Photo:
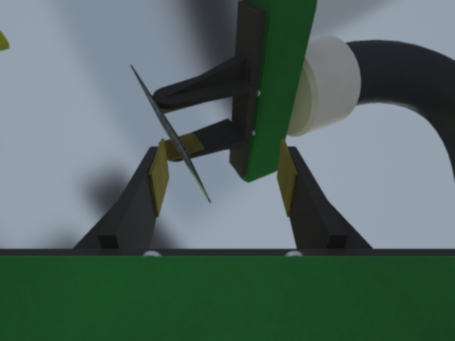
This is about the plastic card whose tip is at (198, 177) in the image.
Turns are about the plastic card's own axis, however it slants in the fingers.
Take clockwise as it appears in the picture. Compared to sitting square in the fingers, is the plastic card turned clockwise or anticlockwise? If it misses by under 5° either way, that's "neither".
anticlockwise
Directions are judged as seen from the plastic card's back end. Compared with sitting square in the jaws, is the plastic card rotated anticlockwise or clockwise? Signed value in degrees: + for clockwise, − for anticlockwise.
15
